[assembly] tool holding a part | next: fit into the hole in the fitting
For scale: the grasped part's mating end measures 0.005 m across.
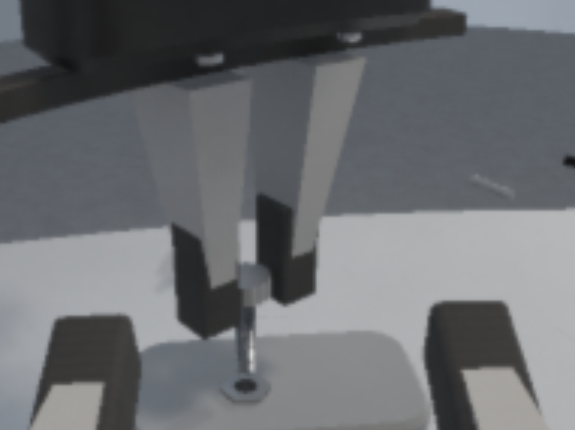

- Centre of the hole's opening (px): x=245, y=385
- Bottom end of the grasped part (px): x=246, y=370
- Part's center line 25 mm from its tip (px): x=244, y=284
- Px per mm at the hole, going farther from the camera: 2.4
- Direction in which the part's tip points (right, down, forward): [-0.01, 0.76, 0.65]

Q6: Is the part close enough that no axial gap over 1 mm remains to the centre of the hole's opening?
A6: No
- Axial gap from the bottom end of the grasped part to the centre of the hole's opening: 5 mm
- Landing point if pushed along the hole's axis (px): x=246, y=385
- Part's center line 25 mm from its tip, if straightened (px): x=245, y=282
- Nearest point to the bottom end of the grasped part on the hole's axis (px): x=245, y=370

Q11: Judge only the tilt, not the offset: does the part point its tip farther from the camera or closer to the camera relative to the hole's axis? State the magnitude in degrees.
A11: Farther, 2 degrees
